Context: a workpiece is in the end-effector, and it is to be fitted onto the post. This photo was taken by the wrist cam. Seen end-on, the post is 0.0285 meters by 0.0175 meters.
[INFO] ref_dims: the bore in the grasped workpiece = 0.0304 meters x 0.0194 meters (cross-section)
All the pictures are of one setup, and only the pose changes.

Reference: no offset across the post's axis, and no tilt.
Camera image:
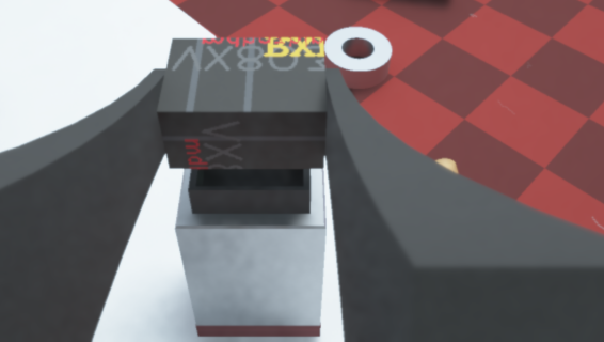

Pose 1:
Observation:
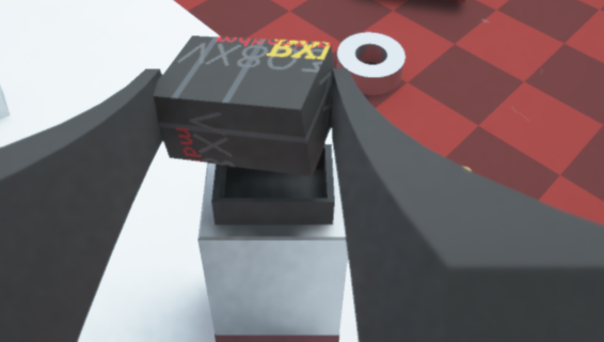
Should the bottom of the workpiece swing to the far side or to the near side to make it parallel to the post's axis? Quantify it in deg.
8 degrees to the far side
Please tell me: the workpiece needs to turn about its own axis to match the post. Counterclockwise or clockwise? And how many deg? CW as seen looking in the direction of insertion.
17 degrees counterclockwise
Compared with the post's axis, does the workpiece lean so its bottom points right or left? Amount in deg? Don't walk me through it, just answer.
8 degrees right
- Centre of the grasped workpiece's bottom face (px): (256, 133)
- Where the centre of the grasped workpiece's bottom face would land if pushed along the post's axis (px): (258, 167)
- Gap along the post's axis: 12.4 mm

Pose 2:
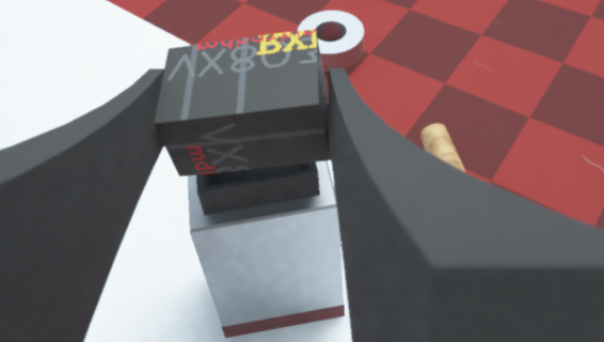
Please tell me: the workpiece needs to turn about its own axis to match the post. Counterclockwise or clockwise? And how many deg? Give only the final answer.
9 degrees counterclockwise
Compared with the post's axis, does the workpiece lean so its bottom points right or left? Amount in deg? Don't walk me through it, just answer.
5 degrees right
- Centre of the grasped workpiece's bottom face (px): (256, 130)
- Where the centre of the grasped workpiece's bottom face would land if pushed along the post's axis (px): (261, 157)
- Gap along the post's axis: 10.0 mm

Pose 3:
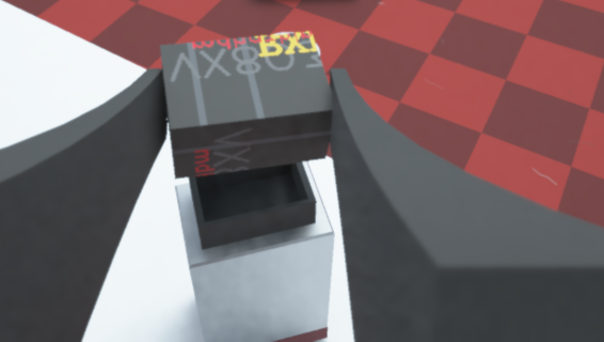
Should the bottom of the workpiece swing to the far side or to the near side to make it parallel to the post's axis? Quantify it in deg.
6 degrees to the near side
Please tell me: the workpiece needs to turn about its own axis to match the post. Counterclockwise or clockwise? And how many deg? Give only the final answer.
2 degrees counterclockwise
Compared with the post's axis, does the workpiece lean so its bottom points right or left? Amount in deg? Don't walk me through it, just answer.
5 degrees left
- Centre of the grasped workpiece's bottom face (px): (243, 128)
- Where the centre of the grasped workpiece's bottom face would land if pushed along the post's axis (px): (246, 172)
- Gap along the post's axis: 16.2 mm

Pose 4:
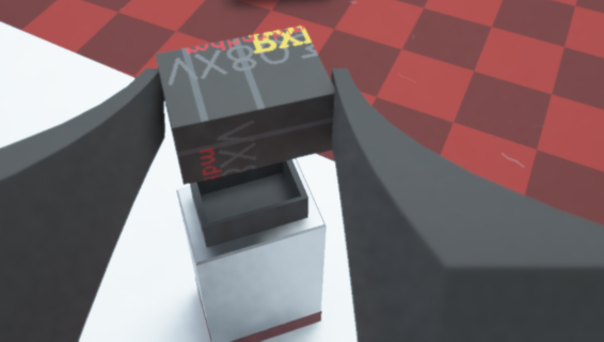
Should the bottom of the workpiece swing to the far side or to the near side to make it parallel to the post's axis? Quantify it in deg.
1 degree to the far side
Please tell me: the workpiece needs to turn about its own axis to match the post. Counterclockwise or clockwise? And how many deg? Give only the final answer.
2 degrees counterclockwise
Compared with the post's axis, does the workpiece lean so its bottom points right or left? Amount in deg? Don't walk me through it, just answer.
0 degrees
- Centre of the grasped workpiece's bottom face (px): (247, 131)
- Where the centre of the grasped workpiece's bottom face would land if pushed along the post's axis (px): (253, 202)
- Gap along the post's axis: 28.5 mm

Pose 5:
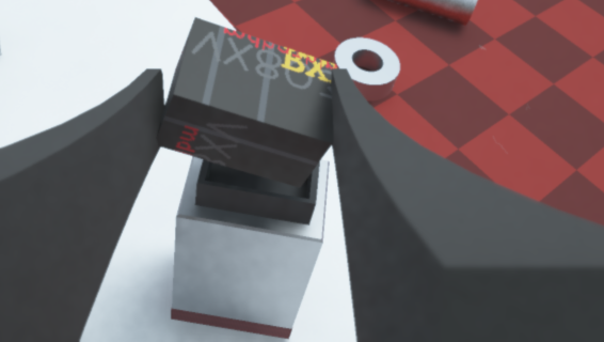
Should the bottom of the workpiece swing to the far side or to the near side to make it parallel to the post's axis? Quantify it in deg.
2 degrees to the near side
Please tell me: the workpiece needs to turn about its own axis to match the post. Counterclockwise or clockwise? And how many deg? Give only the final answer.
2 degrees clockwise
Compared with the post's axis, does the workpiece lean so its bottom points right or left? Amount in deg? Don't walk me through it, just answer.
13 degrees left
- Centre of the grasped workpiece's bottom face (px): (235, 127)
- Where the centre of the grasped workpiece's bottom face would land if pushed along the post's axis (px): (230, 160)
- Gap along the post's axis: 12.4 mm

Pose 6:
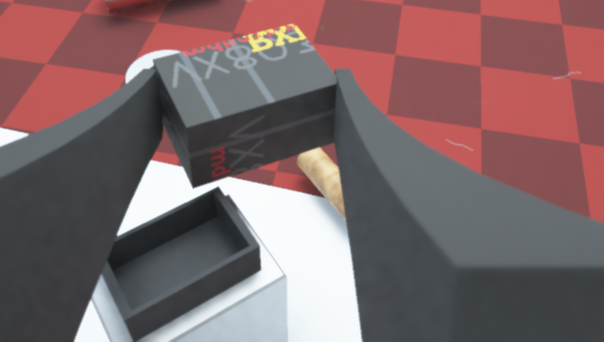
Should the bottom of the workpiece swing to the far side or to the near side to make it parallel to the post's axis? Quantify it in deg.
3 degrees to the far side
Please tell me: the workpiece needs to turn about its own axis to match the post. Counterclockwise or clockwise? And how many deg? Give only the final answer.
7 degrees counterclockwise
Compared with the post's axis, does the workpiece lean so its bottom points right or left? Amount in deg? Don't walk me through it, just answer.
3 degrees left
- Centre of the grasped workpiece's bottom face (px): (246, 132)
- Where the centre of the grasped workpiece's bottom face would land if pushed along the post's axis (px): (246, 136)
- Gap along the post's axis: 1.5 mm

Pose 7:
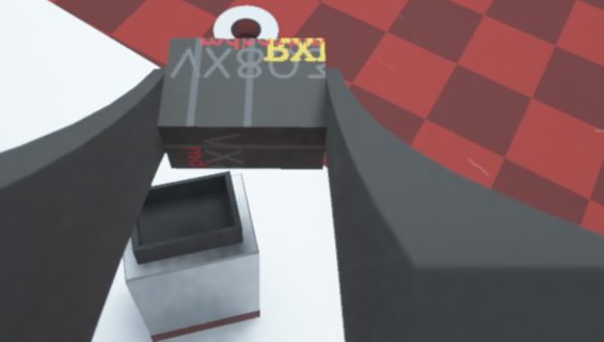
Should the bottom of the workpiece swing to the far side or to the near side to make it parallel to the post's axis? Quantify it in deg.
1 degree to the near side
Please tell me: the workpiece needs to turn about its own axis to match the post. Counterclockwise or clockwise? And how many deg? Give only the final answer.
14 degrees counterclockwise
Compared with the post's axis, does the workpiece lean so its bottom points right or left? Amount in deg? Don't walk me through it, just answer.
2 degrees right
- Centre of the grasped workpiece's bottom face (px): (249, 126)
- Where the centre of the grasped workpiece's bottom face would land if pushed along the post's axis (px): (250, 191)
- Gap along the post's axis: 32.5 mm
